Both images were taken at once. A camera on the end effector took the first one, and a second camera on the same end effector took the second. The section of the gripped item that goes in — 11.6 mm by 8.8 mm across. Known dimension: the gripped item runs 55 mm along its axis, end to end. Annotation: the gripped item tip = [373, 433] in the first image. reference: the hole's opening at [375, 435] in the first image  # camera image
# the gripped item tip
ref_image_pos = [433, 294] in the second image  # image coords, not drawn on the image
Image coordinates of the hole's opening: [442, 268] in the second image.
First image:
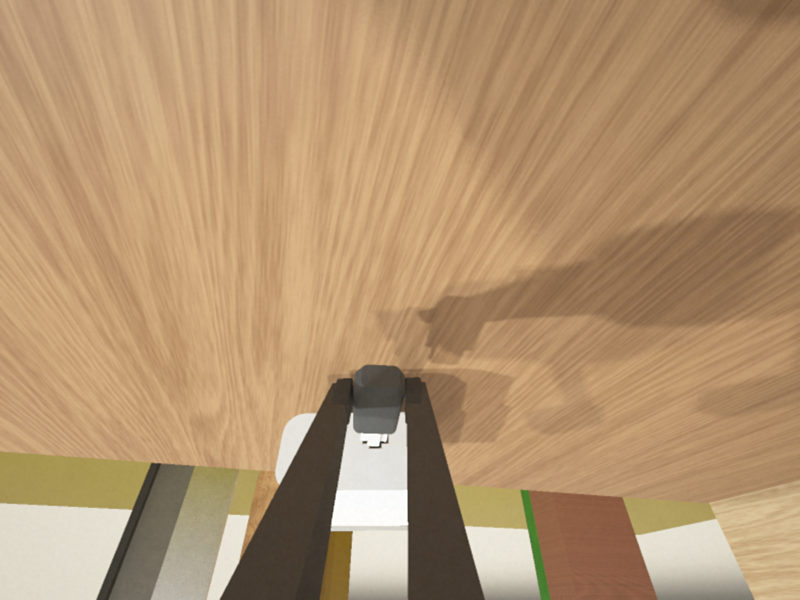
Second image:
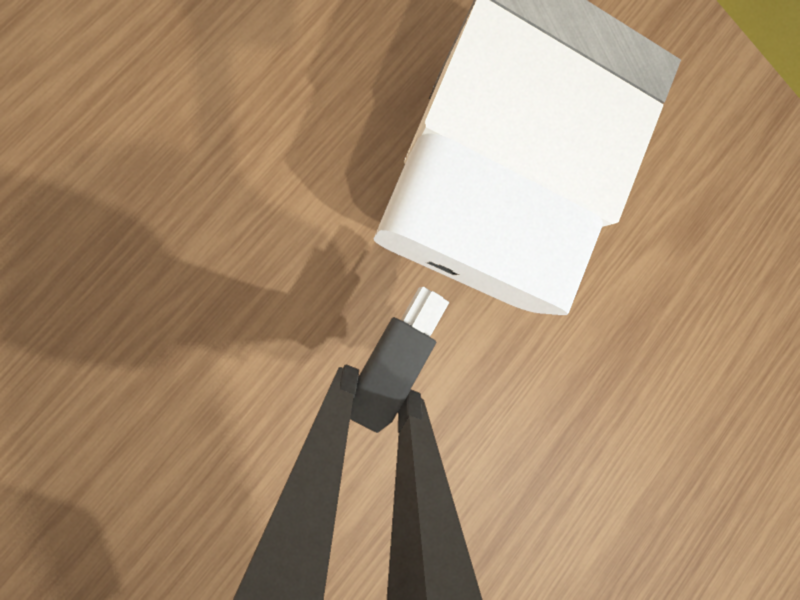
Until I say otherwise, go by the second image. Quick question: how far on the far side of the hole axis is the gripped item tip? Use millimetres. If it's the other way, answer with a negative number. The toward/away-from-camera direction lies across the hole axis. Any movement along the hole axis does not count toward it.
-2.9

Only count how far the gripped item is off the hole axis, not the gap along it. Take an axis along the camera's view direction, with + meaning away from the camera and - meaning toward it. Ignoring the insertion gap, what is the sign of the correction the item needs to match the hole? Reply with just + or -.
+

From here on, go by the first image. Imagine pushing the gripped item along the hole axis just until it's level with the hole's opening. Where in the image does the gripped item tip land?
[375, 442]

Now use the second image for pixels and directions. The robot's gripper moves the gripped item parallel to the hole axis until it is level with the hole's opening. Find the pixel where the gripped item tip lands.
[444, 268]

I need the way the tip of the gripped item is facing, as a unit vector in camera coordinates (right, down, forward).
[0.49, -0.87, 0.08]

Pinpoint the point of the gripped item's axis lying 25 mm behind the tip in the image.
[401, 351]

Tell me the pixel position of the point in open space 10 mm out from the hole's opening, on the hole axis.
[432, 292]

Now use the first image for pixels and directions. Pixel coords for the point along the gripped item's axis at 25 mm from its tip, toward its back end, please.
[376, 411]

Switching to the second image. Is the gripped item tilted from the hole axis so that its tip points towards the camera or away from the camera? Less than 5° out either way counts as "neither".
neither

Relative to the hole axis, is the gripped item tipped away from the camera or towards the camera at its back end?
towards

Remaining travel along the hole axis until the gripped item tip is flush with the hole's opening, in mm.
11.0 mm

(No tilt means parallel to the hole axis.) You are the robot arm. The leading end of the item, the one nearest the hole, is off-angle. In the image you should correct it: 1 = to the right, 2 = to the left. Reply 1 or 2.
2

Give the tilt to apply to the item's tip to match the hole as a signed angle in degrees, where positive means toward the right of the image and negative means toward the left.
-7°

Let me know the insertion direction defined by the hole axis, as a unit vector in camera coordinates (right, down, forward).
[0.38, -0.92, 0.06]

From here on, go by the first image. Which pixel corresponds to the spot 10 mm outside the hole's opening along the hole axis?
[374, 428]

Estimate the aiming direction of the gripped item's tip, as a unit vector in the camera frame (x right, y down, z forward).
[-0.10, 0.64, 0.76]

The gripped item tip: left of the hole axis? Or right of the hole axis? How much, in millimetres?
0.8 mm left

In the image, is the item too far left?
Yes
